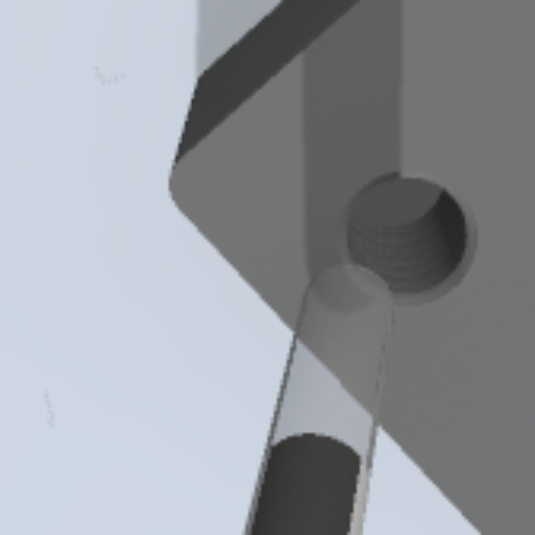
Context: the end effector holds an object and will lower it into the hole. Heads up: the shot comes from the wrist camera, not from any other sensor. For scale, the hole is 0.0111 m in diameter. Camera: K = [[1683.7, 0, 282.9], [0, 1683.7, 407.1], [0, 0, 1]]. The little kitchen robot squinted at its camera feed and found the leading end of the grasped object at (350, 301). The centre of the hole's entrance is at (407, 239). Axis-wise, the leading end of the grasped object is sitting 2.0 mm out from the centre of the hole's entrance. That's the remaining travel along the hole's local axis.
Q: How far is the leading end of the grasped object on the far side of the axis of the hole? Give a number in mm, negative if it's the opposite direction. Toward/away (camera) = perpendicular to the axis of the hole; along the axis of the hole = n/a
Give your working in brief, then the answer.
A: Tip at (350, 301), hole at (407, 239)
Gap along the axis ≈ 2.0 mm
Pushed straight in, it lands at (349, 295)
Its miss has a component of 45.4 px farther from the camera
Scale that way ≈ 10.48 px/mm
Offset = 45.4 / 10.48 = 4.3 mm
Final answer: 4.3
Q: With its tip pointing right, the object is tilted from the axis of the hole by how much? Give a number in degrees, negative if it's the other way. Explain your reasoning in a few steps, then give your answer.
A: Tip at (350, 301)
30 mm back along its center line: (310, 498)
If it were straight, that would be at (363, 425)
The difference has a component of 65.4 px left
At about 13.25 px/mm, that's 65.4 / 13.25 = 4.9 mm
Its rear end leans asin(4.9 / 30) = 9° that way, so its tip points right
Final answer: 9
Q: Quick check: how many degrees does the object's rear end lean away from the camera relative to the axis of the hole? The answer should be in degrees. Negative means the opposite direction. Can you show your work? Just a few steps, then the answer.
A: Tip at (350, 301)
30 mm back along its center line: (310, 498)
If it were straight, that would be at (363, 425)
The difference has a component of 68.3 px farther from the camera
At about 12.2 px/mm, that's 68.3 / 12.2 = 5.6 mm
Its rear end leans asin(5.6 / 30) = 11° that way, so its tip points closer to the camera
Final answer: 11
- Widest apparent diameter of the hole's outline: 122 px
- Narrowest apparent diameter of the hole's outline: 116 px
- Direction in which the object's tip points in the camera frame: [0.13, -0.55, 0.82]
